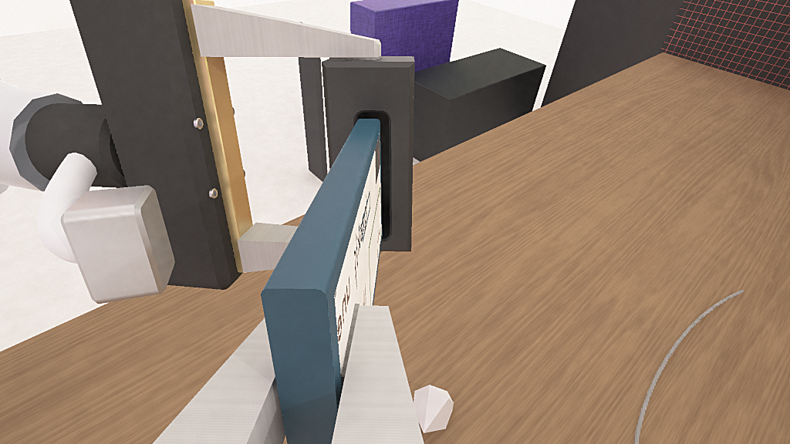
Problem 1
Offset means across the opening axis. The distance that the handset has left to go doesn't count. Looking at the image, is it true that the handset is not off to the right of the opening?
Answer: Yes
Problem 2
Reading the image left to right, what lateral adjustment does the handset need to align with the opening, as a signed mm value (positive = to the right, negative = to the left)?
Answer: +1 mm
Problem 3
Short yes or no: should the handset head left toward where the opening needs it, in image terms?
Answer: No
